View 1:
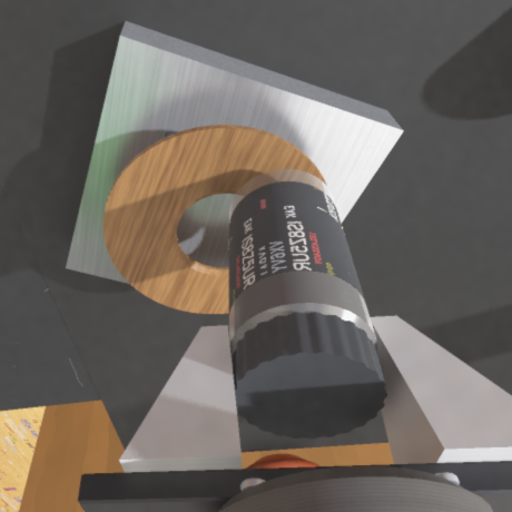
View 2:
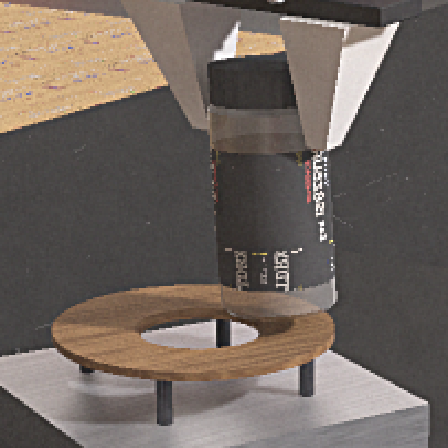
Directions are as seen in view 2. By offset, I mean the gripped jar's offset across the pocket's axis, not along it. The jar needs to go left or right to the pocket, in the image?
Left

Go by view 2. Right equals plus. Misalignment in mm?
25.9 mm

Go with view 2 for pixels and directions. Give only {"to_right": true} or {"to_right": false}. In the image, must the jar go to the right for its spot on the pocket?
{"to_right": false}

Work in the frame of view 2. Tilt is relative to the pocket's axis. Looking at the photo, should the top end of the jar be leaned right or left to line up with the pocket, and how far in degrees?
Right, 3°

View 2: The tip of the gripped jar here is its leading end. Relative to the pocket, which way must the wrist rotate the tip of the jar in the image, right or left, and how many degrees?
Left, 3 degrees

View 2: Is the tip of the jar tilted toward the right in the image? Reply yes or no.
yes

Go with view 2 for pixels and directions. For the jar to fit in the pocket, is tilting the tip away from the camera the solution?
Yes
